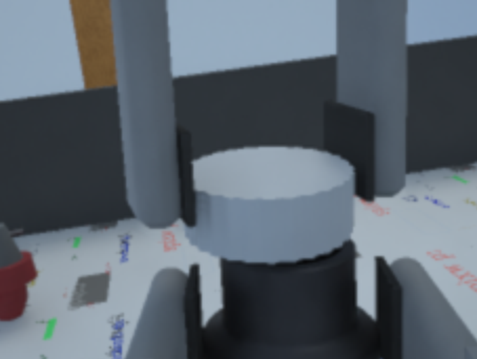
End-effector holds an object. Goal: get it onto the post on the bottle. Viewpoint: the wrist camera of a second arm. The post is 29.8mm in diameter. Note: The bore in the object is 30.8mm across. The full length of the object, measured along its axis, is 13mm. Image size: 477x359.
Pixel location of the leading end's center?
[268, 226]
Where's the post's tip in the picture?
[287, 244]
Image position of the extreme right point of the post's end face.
[352, 242]
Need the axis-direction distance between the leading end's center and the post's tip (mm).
3.9
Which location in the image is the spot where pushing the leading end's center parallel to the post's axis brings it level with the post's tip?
[269, 243]
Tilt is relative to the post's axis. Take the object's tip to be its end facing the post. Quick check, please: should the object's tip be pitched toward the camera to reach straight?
Yes
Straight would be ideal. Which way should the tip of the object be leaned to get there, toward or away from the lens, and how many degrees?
Toward the lens, 4°
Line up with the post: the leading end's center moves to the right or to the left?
right
